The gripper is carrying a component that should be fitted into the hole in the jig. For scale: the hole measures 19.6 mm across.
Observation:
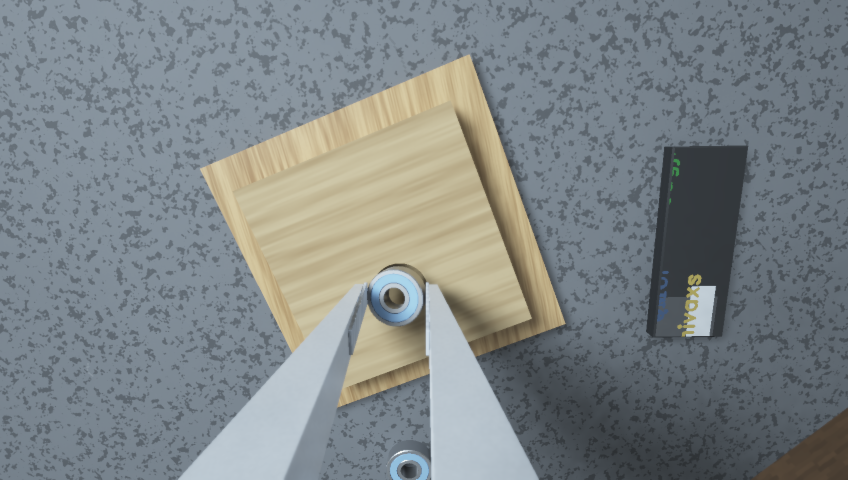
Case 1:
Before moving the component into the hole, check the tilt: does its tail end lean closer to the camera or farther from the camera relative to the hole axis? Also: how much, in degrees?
Closer, 4 deg

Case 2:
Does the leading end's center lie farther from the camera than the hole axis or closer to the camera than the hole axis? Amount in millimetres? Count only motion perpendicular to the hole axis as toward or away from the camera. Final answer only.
0 mm

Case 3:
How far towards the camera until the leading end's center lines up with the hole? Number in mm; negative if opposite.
0

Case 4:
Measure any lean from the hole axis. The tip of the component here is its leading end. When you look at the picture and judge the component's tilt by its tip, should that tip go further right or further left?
The tip should go further left.

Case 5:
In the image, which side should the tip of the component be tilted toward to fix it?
Left

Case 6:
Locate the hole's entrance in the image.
[400, 290]

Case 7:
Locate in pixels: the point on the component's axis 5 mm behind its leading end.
[395, 297]

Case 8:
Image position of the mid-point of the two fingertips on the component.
[396, 292]

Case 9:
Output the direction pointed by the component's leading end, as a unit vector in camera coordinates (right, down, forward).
[0.19, -0.09, 0.98]

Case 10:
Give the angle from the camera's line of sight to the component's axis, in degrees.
19 deg

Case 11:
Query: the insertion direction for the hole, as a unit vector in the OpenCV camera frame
[0.00, -0.20, 0.98]

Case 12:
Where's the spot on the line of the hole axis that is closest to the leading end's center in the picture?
[399, 293]

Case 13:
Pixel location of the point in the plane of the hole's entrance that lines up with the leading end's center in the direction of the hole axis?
[399, 290]
